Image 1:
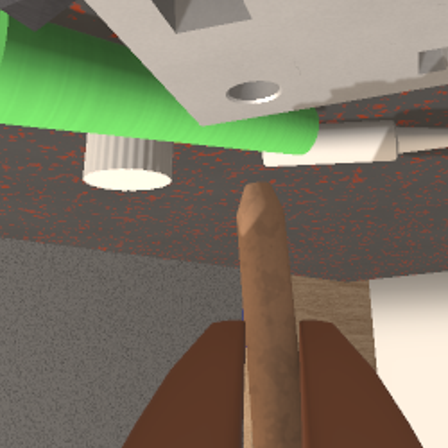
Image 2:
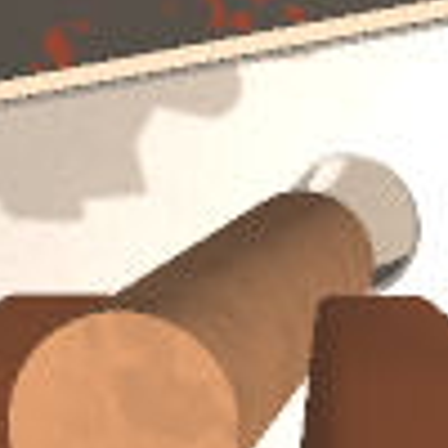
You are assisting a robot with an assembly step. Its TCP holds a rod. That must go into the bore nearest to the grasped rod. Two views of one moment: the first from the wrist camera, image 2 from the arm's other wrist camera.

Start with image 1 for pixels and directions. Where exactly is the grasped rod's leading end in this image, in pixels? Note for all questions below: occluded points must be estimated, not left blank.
x=257, y=185
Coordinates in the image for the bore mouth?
x=254, y=92
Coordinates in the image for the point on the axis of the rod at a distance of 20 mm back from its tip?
x=266, y=288
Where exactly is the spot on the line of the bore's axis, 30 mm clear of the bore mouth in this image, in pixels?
x=268, y=233
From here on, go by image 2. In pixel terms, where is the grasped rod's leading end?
x=317, y=248
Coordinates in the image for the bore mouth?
x=346, y=227
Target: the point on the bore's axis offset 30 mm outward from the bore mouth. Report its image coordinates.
x=271, y=301
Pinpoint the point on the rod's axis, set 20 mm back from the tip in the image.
x=258, y=302
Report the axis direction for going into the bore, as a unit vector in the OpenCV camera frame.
[0.09, -0.09, 0.99]
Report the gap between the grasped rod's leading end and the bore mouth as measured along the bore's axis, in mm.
19.9
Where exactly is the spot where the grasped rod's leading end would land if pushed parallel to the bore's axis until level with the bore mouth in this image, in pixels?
x=359, y=206
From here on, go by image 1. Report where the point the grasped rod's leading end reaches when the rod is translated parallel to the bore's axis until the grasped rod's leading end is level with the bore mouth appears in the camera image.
x=249, y=96
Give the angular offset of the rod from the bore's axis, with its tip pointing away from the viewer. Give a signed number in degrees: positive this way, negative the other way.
-1
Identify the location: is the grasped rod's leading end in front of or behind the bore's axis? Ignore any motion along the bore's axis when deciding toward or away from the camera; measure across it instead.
Behind
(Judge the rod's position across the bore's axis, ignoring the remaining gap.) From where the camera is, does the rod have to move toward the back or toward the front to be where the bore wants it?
front
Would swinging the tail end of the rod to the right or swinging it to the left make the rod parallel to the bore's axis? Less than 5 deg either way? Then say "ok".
ok
